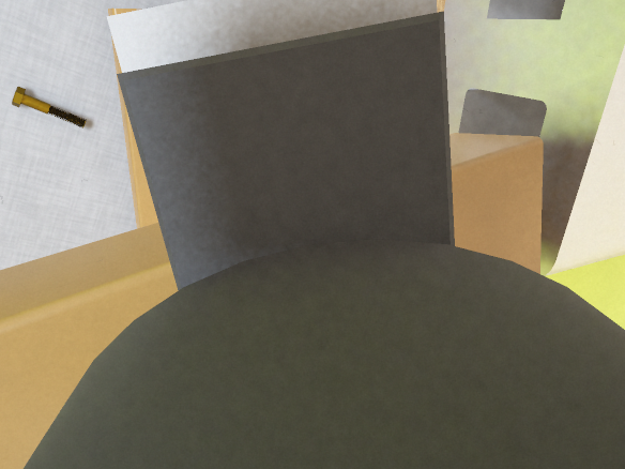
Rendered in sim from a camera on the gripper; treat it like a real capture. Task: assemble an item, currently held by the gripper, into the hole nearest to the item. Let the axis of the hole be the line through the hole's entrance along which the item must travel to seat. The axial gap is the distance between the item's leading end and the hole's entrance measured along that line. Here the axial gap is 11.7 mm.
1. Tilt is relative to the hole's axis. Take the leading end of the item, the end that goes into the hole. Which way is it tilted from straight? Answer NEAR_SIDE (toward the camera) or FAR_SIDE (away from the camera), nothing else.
FAR_SIDE
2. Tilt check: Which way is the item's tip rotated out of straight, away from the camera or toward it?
The tip is rotated 2° away from the camera.
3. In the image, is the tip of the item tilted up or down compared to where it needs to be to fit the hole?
up
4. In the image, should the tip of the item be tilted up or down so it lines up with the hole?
down
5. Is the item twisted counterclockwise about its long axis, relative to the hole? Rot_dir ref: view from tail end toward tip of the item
Yes
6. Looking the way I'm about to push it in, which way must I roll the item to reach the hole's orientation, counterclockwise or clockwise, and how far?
Clockwise, 10°.
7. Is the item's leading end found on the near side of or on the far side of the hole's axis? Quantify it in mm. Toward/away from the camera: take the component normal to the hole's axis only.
10.4 mm to the near side
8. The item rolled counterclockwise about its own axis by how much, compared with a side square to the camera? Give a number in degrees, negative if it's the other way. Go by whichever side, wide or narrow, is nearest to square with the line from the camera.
-29
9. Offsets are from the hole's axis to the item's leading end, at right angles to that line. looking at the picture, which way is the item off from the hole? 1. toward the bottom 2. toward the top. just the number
1
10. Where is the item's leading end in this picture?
x=493, y=207
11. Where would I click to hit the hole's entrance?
x=488, y=163
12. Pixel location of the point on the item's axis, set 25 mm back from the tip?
x=420, y=236
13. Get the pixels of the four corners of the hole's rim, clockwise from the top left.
x=466, y=87, x=548, y=102, x=511, y=243, x=444, y=208
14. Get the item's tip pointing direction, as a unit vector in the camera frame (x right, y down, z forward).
[0.87, -0.30, 0.38]
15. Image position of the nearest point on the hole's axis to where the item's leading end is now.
x=457, y=167
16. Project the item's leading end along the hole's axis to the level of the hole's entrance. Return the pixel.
x=525, y=200
